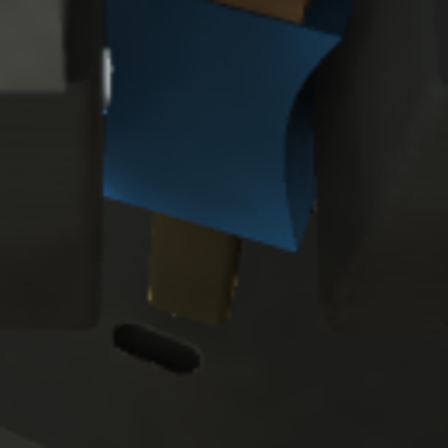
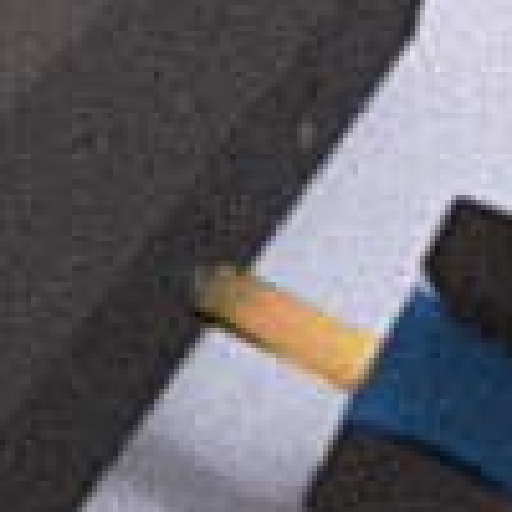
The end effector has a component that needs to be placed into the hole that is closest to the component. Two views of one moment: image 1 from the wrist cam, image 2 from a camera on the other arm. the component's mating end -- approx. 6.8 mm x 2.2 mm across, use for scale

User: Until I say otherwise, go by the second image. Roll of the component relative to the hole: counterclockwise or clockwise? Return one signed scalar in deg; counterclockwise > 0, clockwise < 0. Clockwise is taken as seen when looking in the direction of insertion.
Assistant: 6.0
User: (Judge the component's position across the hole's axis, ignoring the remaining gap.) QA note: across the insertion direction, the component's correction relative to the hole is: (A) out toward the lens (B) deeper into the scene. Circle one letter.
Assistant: A
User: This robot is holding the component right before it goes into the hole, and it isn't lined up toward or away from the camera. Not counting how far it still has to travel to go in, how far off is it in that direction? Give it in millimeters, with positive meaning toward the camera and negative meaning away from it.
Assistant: -2 mm
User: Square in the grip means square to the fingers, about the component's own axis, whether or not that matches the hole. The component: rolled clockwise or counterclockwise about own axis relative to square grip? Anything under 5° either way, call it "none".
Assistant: clockwise
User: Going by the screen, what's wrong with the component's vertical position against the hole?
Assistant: It's low
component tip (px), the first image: [189, 307]
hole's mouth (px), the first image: [156, 347]
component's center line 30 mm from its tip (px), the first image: [217, 40]
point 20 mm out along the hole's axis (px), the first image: [167, 192]
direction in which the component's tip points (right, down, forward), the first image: [-0.01, 0.54, 0.84]
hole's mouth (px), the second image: [198, 249]
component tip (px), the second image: [206, 288]
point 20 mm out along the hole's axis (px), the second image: [388, 341]
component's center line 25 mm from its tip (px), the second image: [444, 405]
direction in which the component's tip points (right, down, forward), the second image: [-0.85, -0.39, 0.34]
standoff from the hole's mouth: 2 mm
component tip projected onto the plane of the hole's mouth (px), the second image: [191, 280]
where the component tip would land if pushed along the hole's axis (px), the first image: [188, 319]
